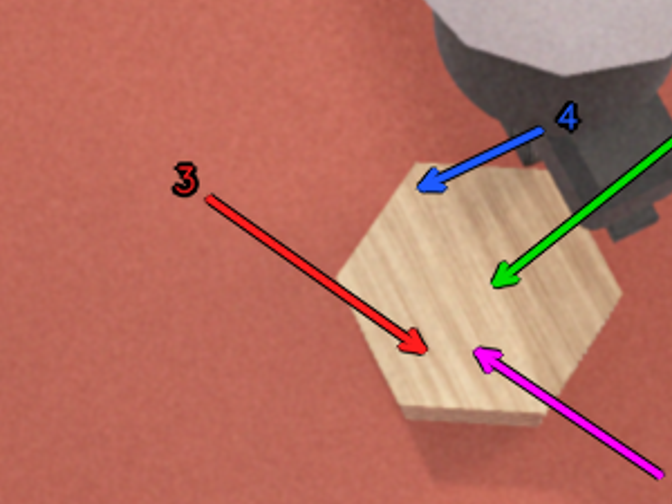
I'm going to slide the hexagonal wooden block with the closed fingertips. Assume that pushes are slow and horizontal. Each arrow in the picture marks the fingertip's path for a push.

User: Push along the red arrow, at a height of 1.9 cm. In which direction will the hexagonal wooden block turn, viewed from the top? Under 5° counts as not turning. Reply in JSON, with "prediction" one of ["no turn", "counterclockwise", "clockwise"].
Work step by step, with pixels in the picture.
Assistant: The push goes from (209, 199) to (421, 349).
In the picture, it goes mostly right.
The center of mass is at (478, 298).
The push's line passes below the center of mass.
Pushing right, below the center of mass, turns it counterclockwise.
Answer: {"prediction": "counterclockwise"}
